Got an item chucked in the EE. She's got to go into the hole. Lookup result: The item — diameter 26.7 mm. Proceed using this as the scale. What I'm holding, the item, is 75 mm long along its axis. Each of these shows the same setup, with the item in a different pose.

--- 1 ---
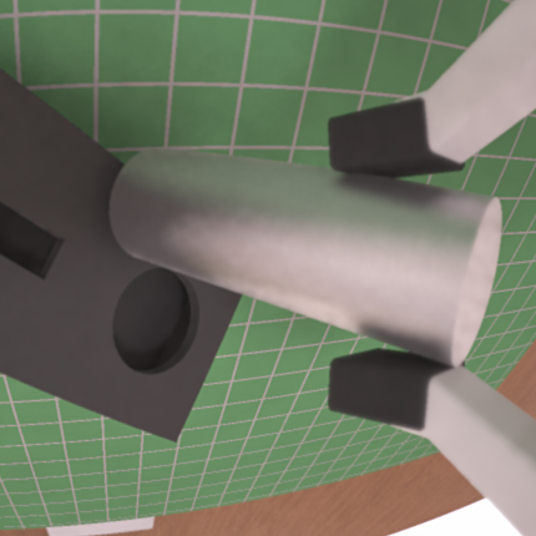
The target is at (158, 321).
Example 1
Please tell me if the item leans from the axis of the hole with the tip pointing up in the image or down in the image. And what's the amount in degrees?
Up, 7°
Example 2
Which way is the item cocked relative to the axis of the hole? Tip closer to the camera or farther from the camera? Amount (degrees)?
Closer, 7°
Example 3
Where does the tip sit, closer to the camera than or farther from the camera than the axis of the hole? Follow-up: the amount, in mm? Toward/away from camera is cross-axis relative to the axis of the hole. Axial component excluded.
Closer, 11 mm
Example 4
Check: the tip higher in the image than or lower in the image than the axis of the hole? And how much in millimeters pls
Higher, 28 mm

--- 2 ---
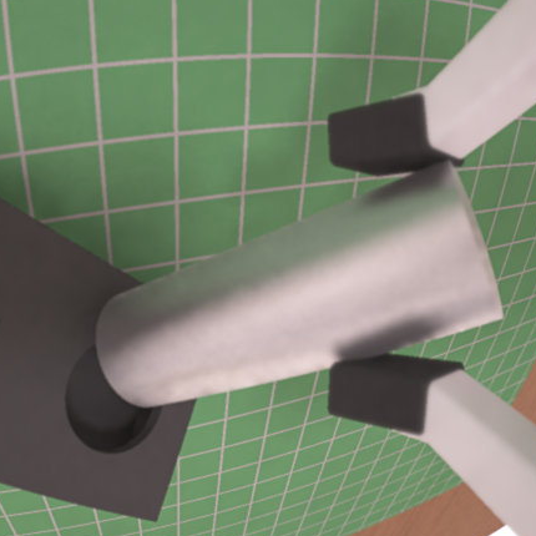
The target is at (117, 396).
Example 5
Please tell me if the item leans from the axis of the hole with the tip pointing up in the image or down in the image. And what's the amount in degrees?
Down, 16°
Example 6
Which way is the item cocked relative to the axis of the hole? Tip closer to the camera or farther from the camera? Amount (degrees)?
Closer, 8°
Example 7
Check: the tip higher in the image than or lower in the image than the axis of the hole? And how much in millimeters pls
Higher, 12 mm

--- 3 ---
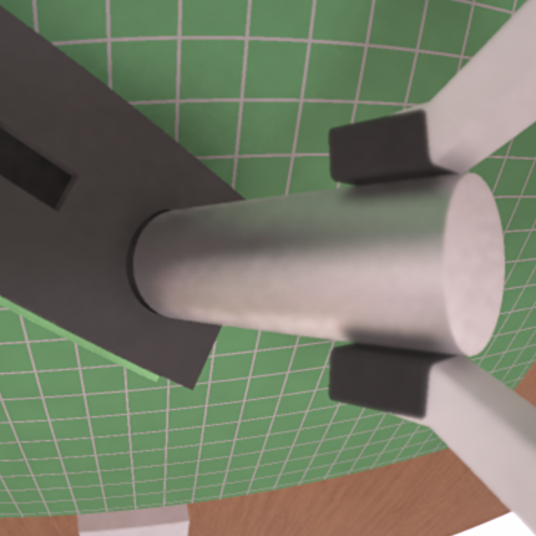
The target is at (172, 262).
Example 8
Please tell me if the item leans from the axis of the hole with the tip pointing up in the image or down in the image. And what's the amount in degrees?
Down, 4°
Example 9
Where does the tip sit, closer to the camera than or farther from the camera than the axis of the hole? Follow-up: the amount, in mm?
Closer, 2 mm
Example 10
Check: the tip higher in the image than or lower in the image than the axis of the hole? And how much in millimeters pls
0 mm

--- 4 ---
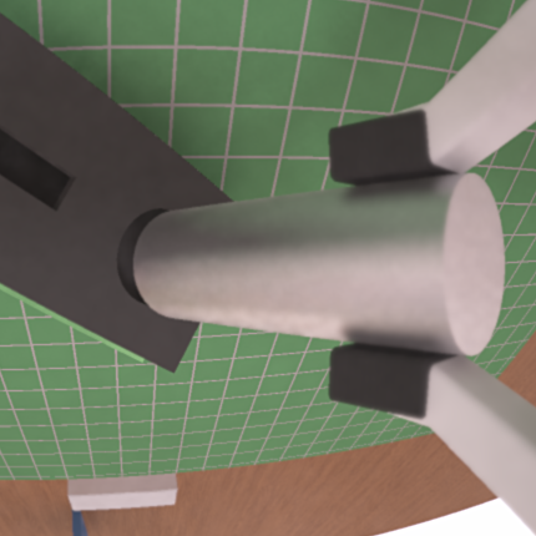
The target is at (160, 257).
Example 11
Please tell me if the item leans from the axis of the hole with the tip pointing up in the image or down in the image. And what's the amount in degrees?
Down, 8°
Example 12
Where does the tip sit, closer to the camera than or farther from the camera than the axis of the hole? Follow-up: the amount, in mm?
Closer, 6 mm

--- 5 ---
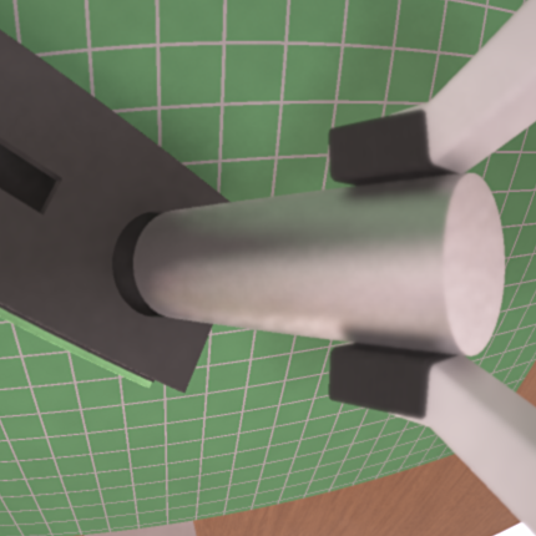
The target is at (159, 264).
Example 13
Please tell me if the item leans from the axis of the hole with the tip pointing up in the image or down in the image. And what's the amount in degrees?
0°
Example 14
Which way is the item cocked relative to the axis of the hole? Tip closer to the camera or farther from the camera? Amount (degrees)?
0°
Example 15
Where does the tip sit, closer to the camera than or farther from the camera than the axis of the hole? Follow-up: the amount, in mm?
0 mm
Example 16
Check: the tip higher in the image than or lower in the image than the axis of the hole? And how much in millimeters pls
0 mm

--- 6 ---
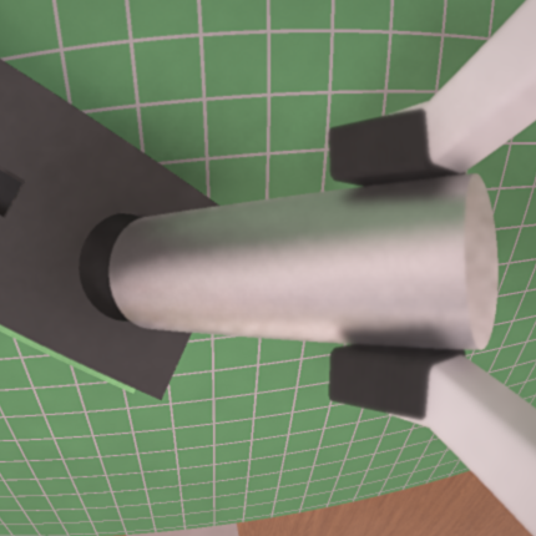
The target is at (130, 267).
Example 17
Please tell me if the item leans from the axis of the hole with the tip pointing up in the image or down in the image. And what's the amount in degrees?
Down, 2°
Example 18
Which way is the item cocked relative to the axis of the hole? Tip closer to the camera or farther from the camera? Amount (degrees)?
Closer, 15°
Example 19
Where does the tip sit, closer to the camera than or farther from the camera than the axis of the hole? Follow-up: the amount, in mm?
Farther, 2 mm
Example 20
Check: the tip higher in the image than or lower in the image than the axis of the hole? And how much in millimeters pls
Lower, 1 mm

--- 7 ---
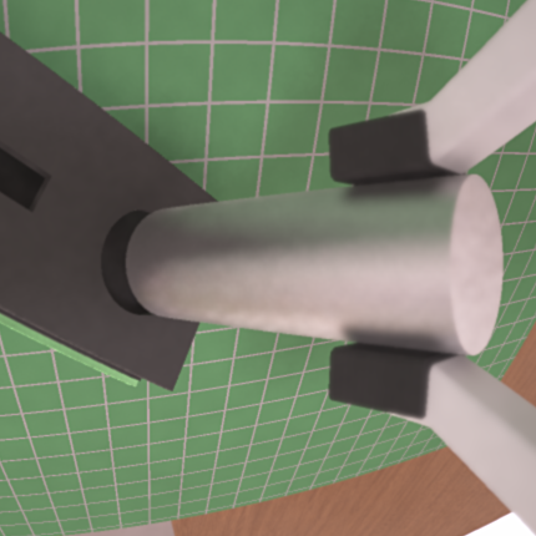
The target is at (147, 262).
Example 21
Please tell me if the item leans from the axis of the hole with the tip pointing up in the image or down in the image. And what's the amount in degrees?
0°
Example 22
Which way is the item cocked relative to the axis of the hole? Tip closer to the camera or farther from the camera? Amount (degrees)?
0°
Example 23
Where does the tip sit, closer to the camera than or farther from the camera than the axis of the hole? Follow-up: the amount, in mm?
0 mm
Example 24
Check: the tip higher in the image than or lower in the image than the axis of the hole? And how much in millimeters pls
0 mm

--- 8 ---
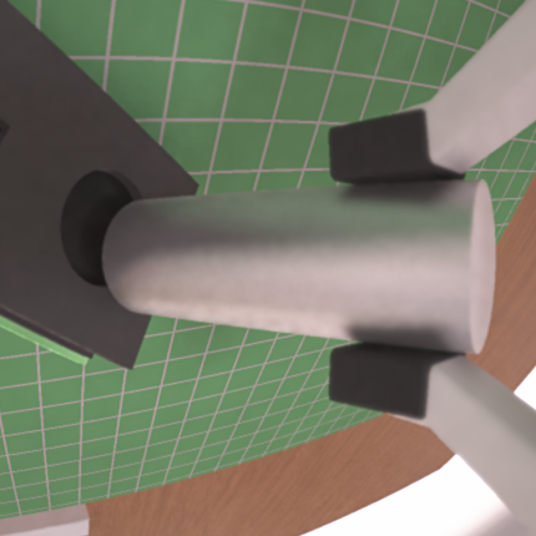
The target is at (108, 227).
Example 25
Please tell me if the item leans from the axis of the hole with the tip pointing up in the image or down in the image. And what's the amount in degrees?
Down, 1°
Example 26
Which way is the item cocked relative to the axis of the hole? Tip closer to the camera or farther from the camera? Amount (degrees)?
Farther, 3°
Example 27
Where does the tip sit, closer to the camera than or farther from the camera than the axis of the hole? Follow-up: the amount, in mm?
Farther, 6 mm
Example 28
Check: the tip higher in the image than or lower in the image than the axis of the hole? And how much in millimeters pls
Lower, 6 mm
